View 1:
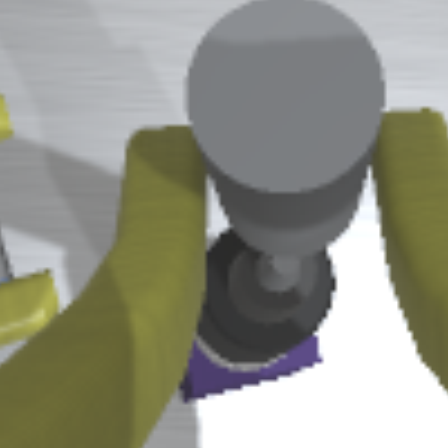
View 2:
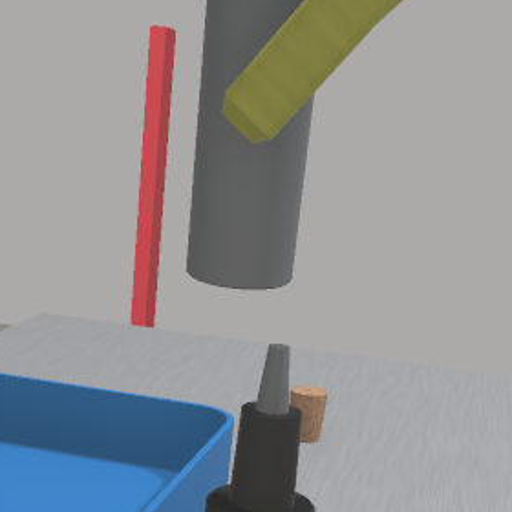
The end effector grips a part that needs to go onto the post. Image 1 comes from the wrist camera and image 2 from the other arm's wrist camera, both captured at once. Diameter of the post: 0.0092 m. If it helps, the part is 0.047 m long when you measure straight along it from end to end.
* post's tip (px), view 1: [285, 261]
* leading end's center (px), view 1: [290, 185]
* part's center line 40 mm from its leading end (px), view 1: [286, 110]
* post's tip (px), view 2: [279, 345]
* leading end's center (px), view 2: [238, 275]
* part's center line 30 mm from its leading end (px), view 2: [263, 26]
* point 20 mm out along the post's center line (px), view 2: [297, 190]
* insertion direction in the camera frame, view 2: [-0.08, 0.93, 0.36]
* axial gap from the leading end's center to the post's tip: 9 mm
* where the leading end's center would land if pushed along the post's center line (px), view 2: [232, 340]
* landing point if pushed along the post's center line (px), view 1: [282, 197]

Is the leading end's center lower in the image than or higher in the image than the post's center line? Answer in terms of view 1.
higher

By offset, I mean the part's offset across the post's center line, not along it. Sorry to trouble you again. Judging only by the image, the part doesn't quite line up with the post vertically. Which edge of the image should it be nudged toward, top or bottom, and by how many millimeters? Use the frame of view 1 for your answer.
Bottom, 6 mm

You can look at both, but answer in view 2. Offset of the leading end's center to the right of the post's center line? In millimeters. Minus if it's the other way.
-6
